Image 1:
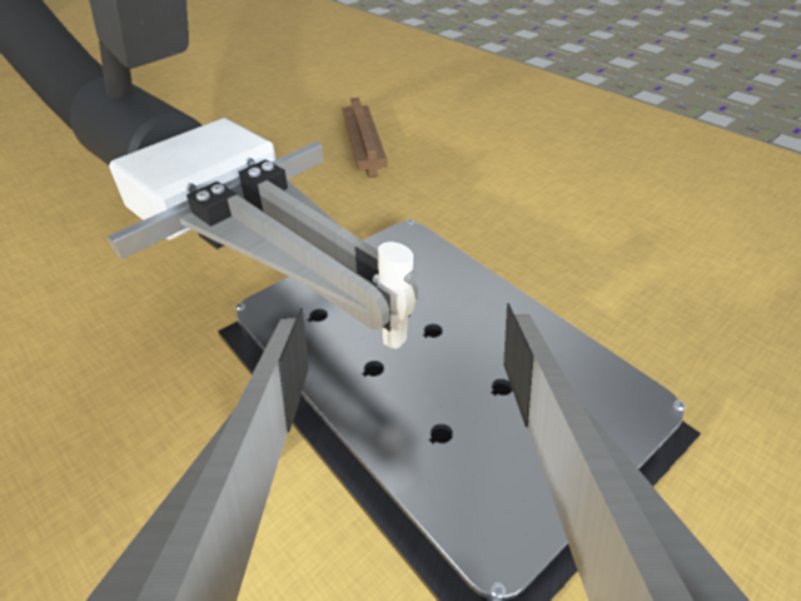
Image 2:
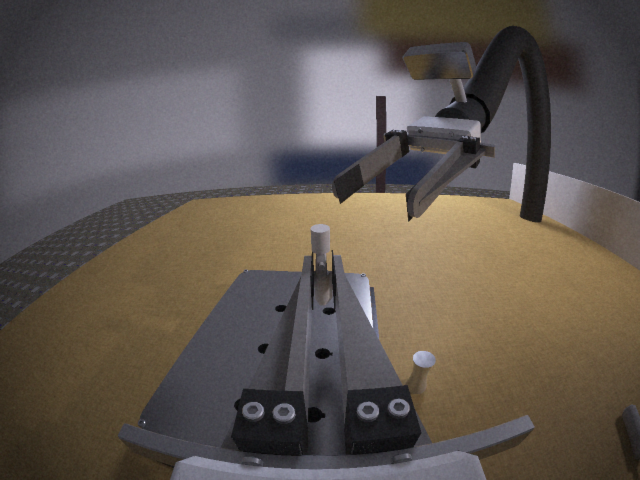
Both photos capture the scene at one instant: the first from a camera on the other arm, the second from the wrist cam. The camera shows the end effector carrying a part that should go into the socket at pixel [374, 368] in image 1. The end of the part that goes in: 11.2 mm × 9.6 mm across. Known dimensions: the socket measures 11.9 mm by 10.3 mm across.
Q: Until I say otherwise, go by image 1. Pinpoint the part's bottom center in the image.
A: (395,344)

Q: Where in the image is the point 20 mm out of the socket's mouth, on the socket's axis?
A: (372,340)

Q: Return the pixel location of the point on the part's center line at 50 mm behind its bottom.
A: (395,255)

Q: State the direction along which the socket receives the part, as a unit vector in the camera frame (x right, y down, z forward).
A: [0.00, 0.73, 0.69]

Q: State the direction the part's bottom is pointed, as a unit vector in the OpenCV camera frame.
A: [0.00, 0.73, 0.69]

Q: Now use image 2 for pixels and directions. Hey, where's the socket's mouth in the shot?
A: (322,353)

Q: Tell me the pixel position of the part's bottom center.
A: (322,303)

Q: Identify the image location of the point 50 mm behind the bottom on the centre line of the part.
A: (320,230)

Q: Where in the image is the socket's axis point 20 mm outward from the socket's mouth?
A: (321,331)

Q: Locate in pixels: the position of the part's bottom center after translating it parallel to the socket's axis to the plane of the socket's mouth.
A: (323,337)

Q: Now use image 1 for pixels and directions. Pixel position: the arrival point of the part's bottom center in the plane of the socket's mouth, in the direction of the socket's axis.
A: (396,386)

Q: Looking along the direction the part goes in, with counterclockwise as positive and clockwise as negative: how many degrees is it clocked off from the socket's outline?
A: 7°

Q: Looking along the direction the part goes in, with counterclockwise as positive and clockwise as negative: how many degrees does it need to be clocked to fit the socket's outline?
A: -7°

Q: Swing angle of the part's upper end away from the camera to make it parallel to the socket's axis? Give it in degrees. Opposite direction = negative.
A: 0

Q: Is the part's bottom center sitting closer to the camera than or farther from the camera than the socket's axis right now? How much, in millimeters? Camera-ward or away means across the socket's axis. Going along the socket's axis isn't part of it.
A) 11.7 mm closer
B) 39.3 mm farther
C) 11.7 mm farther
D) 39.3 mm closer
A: A

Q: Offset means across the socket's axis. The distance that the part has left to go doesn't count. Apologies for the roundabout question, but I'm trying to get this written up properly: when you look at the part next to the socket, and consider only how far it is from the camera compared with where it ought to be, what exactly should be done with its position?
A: Move it farther from the camera

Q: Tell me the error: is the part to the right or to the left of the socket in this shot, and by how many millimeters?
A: To the right, 10.4 millimeters

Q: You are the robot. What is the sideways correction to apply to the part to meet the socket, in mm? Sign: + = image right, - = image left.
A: -10.4 mm
